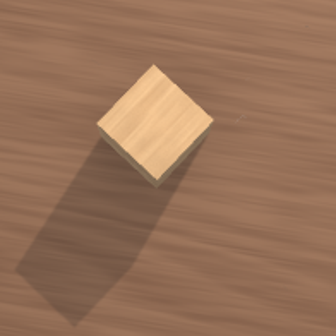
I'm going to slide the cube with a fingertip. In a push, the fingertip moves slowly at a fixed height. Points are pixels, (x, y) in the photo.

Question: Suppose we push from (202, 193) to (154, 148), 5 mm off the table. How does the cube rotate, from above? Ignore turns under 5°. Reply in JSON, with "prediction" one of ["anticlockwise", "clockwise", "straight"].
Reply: {"prediction": "clockwise"}
